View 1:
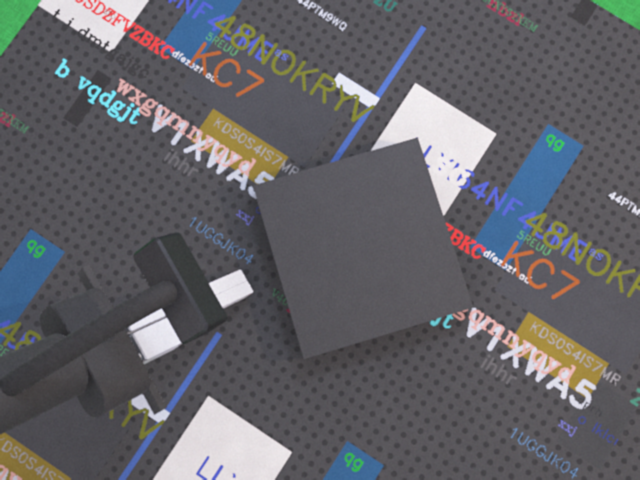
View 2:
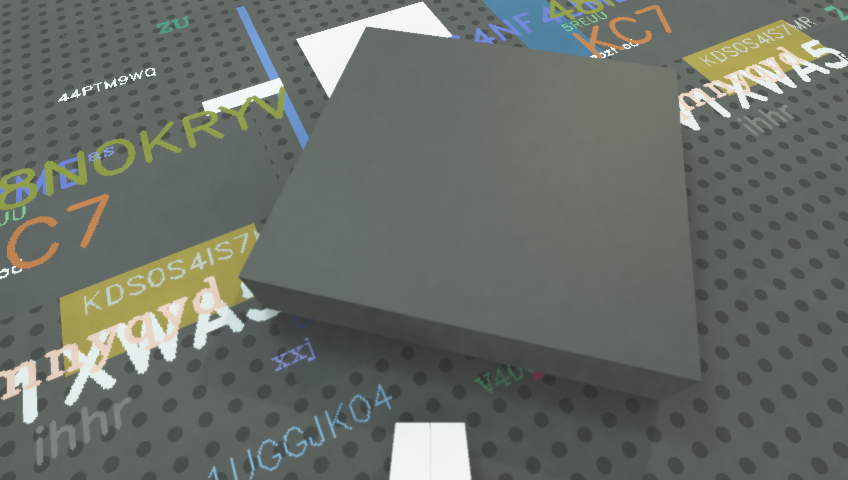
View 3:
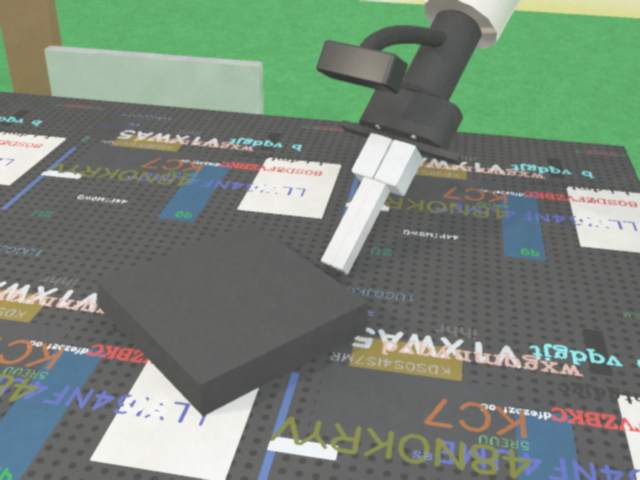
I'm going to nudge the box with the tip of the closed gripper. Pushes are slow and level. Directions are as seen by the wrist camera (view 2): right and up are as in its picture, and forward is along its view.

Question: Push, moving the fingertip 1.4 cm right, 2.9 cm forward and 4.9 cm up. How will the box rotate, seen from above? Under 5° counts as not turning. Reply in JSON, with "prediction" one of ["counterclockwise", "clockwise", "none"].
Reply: {"prediction": "none"}
